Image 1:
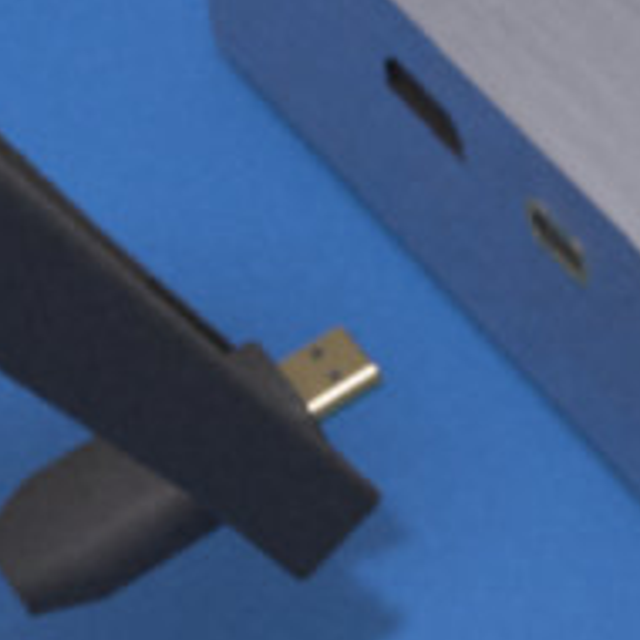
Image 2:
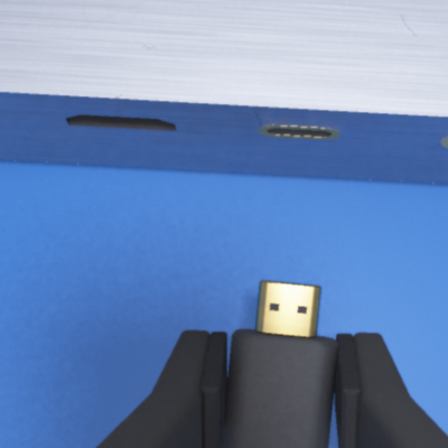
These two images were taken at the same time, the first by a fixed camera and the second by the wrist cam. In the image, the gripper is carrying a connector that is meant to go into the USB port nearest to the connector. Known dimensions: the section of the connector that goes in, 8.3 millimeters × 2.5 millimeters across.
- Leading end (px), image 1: (363, 353)
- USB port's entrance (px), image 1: (557, 242)
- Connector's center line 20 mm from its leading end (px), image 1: (166, 476)
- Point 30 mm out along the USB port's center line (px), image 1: (256, 375)
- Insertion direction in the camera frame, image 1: [0.82, -0.39, 0.41]
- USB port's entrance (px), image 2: (299, 132)
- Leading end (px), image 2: (290, 282)
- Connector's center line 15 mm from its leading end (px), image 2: (279, 394)
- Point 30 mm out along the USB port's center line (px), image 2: (289, 357)
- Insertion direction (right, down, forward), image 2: [0.04, -0.98, 0.19]
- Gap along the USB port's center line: 19.8 mm
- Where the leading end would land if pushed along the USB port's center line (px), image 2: (296, 139)
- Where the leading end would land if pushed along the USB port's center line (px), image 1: (558, 267)
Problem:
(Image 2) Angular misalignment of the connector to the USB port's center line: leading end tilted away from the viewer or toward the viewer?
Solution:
Toward
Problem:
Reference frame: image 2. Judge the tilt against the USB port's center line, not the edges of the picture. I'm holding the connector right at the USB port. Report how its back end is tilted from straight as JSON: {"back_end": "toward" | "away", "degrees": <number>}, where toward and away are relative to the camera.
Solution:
{"back_end": "away", "degrees": 13}
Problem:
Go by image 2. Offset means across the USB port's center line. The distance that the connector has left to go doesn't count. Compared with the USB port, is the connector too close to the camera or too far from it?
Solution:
Too far
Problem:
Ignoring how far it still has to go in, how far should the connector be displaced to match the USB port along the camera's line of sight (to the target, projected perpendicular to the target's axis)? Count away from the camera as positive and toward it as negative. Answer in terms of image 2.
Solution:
-3.0 mm
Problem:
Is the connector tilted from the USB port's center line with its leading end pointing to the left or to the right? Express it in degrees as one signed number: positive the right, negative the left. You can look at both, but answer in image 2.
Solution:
3
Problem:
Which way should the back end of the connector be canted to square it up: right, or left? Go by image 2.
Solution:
It should be canted right.
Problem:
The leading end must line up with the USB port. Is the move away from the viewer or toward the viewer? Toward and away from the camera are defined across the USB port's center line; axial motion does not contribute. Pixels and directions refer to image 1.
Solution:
Toward
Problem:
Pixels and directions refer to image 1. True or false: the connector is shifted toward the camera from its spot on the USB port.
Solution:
False
